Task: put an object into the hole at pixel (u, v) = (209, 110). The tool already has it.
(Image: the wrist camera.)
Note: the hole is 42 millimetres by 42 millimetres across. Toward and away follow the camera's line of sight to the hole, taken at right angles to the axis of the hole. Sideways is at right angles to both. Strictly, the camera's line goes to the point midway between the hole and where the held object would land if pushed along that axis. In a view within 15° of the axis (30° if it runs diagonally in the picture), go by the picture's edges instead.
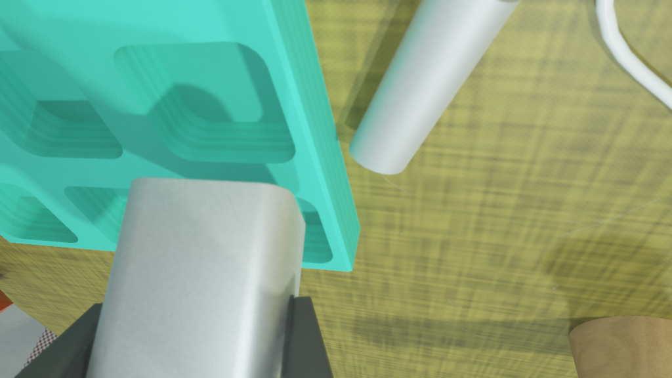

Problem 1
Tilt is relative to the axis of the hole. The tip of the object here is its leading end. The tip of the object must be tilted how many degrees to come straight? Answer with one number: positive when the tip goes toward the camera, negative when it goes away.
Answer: -13.5°

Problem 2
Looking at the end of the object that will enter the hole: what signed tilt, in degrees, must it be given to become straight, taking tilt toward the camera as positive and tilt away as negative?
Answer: -13.5°

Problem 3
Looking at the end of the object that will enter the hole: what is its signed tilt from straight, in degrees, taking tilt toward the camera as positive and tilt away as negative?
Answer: 13.5°

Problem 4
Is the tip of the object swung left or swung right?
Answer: It's swung left.

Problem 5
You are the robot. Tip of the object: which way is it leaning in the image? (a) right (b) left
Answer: b

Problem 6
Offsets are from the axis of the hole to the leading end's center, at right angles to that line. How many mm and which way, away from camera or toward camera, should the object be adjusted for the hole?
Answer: 14.6 mm toward the camera.

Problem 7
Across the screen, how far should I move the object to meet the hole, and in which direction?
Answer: 14.7 mm to the left

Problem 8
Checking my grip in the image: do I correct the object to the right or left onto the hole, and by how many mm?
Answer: Left, 14.7 mm

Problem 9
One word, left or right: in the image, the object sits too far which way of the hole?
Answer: right
